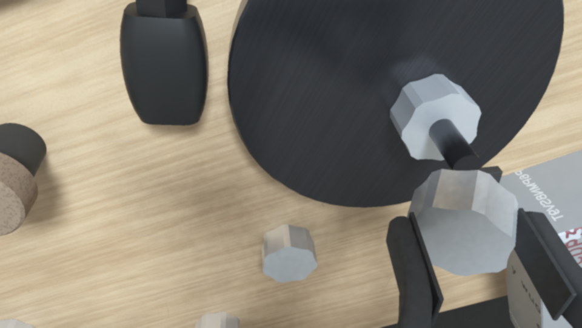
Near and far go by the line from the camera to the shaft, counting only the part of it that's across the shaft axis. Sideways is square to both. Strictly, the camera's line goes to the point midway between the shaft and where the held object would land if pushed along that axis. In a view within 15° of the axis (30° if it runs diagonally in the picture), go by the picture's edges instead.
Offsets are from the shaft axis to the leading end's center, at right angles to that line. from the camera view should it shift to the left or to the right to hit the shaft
to the right
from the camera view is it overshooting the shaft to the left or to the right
to the left
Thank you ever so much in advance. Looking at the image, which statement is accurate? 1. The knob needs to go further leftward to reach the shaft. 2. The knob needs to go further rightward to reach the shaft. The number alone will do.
2
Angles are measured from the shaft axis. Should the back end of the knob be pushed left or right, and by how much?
Right, 27°
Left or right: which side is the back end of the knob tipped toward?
Left
